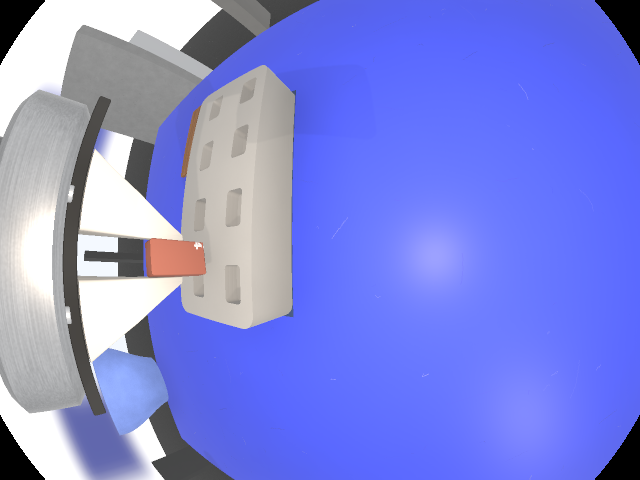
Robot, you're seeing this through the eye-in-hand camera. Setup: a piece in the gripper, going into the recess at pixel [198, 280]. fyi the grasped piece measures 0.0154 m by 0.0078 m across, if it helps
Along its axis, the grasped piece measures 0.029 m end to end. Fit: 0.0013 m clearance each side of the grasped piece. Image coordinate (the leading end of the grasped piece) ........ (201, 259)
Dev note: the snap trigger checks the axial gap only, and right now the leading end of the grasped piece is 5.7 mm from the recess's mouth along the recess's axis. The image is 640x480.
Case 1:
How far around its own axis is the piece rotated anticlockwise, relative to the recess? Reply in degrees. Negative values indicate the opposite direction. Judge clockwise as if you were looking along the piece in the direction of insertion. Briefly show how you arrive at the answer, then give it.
Across its leading end, its midline runs from (199, 245) to (202, 273)
Matched to the recess, that would run from (201, 245) to (201, 273)
So it's rolled about 11° anticlockwise
Final answer: 11
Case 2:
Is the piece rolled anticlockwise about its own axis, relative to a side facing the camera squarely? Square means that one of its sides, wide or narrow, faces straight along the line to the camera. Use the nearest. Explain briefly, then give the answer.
Across its leading end, its midline runs from (199, 245) to (202, 273)
Square to the camera, that would run from (201, 245) to (201, 273)
So it's rolled about 11° anticlockwise
Final answer: yes
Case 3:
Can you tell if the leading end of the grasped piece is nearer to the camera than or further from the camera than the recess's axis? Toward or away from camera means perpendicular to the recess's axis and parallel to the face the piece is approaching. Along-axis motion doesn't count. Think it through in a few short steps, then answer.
Leading end at (201, 259), recess at (198, 280)
Gap along the axis ≈ 5.7 mm
Pushed straight in, it lands at (210, 259)
Its miss has a component of 12.8 px nearer to the camera
Scale that way ≈ 1.08 px/mm
Offset = 12.8 / 1.08 = 11.9 mm
Final answer: nearer
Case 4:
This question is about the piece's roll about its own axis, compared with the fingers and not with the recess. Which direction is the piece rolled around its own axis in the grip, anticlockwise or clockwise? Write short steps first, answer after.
Across its leading end, its midline runs from (199, 245) to (202, 273)
Square in the fingers, that would run from (201, 245) to (201, 273)
So it's rolled about 11° anticlockwise
Final answer: anticlockwise
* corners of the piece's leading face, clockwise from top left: (196, 246), (203, 244), (206, 272), (199, 274)
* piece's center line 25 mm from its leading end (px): (155, 258)
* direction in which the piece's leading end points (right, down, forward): [0.42, 0.07, 0.90]
